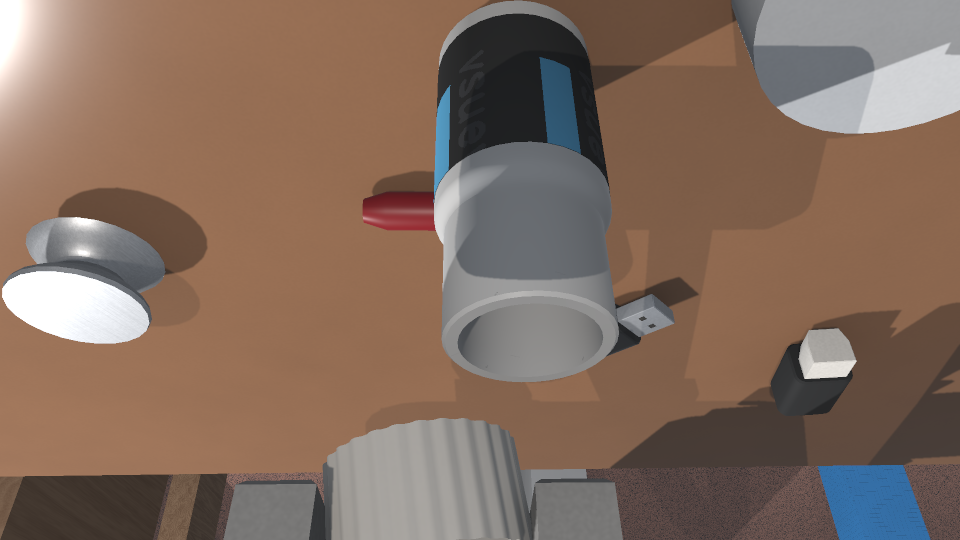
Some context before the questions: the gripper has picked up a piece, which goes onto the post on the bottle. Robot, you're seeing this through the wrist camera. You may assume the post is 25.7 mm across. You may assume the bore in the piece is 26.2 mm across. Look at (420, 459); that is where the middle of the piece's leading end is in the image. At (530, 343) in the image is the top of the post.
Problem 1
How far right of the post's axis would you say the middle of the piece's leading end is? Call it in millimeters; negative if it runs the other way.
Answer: -16.7
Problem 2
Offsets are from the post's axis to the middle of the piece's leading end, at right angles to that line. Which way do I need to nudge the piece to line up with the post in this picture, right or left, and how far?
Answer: Right, 16.7 mm
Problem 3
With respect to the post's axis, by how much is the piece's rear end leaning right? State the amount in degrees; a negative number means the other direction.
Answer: 9
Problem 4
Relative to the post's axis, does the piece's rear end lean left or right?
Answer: Right
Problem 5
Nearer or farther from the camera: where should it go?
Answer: nearer
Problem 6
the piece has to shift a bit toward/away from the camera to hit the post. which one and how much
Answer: toward, 18.9 mm
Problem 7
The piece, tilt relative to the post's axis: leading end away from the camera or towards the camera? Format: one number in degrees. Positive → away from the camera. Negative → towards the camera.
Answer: -1
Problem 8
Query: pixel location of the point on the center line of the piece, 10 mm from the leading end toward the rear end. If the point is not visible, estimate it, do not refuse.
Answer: (428, 522)
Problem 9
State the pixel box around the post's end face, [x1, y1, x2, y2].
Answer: [445, 296, 615, 382]
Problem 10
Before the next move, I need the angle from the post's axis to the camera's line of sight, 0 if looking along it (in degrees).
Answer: 60°
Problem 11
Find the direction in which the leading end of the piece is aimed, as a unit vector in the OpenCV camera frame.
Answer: [-0.17, -0.81, 0.56]
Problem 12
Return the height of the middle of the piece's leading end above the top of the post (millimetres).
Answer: 10.0 mm
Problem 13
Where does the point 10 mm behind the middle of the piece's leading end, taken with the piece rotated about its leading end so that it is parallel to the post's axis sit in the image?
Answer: (417, 523)
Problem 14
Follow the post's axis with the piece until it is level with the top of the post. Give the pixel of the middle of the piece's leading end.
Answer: (422, 401)
